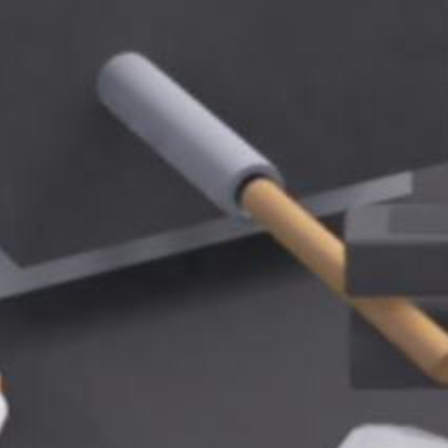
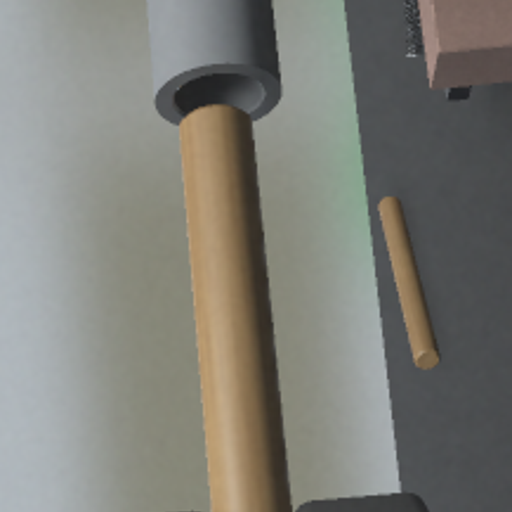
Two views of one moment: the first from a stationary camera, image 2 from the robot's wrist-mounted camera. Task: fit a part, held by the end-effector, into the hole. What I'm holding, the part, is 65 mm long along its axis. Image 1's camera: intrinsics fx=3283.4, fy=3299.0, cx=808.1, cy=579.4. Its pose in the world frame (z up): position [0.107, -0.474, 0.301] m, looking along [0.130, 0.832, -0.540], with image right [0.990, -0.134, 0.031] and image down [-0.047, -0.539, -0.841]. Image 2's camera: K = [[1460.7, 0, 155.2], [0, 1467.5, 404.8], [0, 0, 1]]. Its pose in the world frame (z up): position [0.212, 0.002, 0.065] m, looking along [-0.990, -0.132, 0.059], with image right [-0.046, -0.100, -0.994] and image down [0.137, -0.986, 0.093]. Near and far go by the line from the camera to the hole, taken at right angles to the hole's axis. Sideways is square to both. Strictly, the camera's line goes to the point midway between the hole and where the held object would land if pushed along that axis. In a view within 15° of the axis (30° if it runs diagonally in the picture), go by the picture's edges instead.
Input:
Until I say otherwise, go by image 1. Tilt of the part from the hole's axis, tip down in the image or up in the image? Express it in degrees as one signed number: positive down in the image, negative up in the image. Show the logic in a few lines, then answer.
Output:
Tip at [257, 196]
50 mm back along its center line: [404, 325]
If it were straight, that would be at [406, 324]
The difference has a component of 1.8 px down in the image
At about 6.69 px/mm, that's 1.8 / 6.69 = 0.3 mm
Its rear end leans asin(0.3 / 50) = 0° that way
Answer: 0

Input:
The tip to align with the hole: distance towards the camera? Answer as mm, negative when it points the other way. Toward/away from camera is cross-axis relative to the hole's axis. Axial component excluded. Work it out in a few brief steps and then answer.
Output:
Image 1: tip at [257, 196], hole at [254, 194]
Image 2: tip at [215, 120], hole at [218, 98]
Let g be the gap along the axis, d the offset away from image 1's camera, and s the offset downward in image 1
s ≈ 0.0 mm
In image 1 it looks 0.6 mm out along the axis: 0.57 g + 0.82 d = 0.6
In image 2 it looks 1.7 mm out along the axis: 0.86 g - 0.32 d + 0.39 s = 1.7
Solving: g = 1.8 mm, d = -0.5 mm
Answer: -0.5

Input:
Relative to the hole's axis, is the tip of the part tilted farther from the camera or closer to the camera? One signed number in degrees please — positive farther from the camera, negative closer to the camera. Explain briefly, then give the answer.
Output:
Tip at [257, 196]
50 mm back along its center line: [404, 325]
If it were straight, that would be at [406, 324]
The difference has a component of 0.7 px closer to the camera
At about 5.29 px/mm, that's 0.7 / 5.29 = 0.1 mm
Its rear end leans asin(0.1 / 50) = 0° that way
Answer: 0
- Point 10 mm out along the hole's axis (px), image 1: [282, 218]
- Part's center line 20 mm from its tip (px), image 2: [236, 348]
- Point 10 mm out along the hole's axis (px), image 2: [228, 208]
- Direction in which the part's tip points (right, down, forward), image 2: [-0.07, -0.95, 0.32]
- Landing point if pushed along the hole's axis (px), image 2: [213, 100]
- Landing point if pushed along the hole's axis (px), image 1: [252, 192]
